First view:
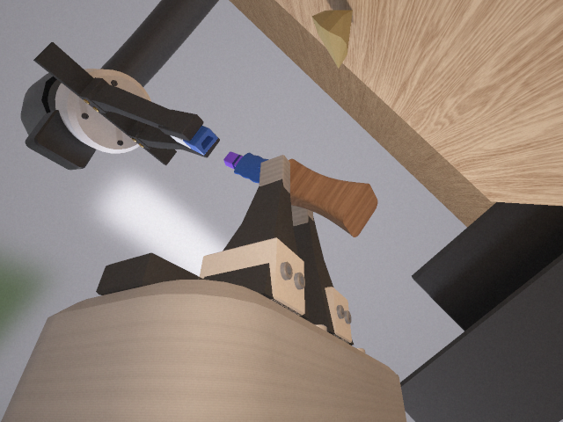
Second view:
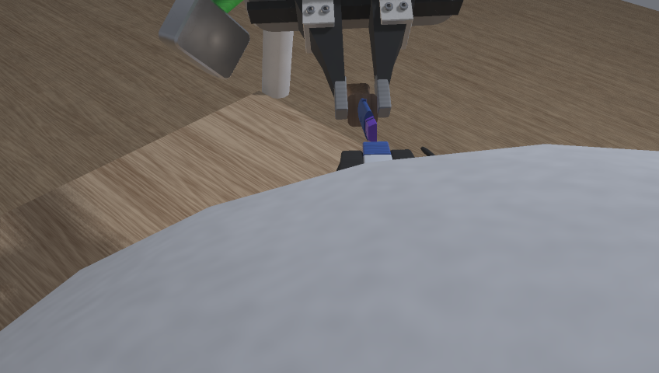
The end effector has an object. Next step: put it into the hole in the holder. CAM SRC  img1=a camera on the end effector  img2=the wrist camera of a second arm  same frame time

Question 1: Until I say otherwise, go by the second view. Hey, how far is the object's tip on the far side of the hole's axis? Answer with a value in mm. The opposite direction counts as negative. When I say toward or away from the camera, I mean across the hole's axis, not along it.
-3.0

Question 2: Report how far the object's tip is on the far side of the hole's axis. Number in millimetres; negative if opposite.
-3.0

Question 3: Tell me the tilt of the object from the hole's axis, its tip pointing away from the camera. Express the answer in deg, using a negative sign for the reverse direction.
0

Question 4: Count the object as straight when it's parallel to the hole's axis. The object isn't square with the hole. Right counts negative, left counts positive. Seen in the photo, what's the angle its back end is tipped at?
4°

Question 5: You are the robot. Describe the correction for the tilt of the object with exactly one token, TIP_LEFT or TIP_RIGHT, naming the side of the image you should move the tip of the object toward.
TIP_LEFT

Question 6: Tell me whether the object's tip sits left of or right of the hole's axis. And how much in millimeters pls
0.4 mm right
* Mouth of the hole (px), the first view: [206, 141]
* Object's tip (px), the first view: [228, 157]
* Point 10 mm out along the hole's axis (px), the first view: [215, 146]
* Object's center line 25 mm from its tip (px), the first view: [255, 168]
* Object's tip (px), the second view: [372, 133]
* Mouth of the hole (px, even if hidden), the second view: [375, 160]
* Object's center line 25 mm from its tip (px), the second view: [366, 120]
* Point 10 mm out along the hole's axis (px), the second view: [374, 152]
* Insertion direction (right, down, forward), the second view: [-0.05, 0.37, -0.93]
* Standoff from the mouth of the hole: 26.5 mm
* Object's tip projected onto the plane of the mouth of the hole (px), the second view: [375, 152]
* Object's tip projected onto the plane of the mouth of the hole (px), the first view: [203, 145]

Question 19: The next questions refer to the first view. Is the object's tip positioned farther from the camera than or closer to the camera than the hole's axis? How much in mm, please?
0.9 mm closer
